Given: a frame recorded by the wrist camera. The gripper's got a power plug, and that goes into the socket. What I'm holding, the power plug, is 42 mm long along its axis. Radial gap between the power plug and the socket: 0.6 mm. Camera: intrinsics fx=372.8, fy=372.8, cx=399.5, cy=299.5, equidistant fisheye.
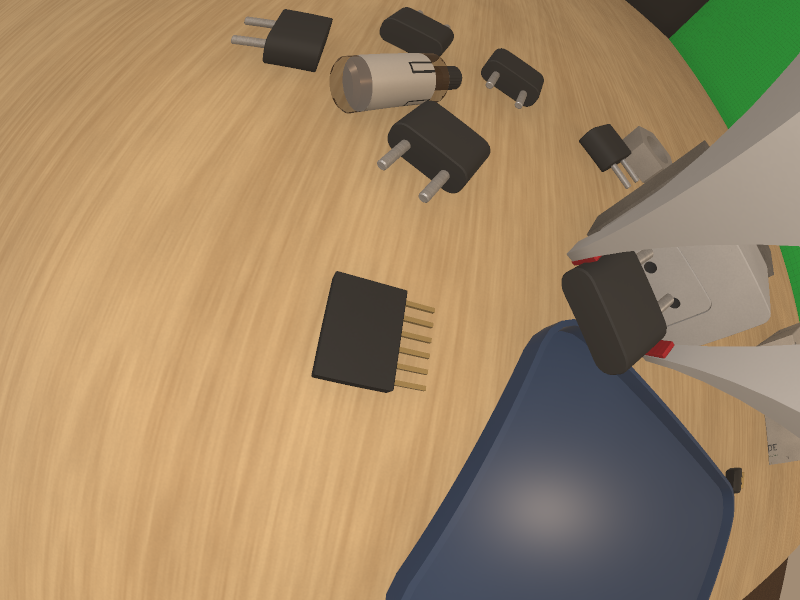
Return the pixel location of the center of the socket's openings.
[662, 285]

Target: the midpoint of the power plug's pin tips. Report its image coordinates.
[659, 275]

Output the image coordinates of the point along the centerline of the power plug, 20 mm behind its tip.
[632, 296]

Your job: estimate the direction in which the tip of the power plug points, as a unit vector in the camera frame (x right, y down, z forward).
[0.88, -0.39, 0.26]

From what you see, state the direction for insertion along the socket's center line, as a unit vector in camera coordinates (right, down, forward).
[0.64, -0.60, 0.47]

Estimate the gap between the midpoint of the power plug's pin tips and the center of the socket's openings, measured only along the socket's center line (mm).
7

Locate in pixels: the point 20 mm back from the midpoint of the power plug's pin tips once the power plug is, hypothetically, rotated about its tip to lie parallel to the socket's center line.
[649, 309]

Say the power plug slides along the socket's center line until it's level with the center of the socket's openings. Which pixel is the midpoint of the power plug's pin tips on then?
[662, 265]

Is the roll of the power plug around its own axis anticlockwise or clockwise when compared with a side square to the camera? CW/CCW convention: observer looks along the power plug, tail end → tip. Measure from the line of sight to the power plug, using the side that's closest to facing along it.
Clockwise

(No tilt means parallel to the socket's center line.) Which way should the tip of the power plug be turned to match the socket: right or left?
Left

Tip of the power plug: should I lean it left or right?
Left.

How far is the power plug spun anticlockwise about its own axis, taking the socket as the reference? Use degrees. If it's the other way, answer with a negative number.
-1

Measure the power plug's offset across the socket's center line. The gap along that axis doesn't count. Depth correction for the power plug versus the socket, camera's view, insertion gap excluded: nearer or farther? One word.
farther
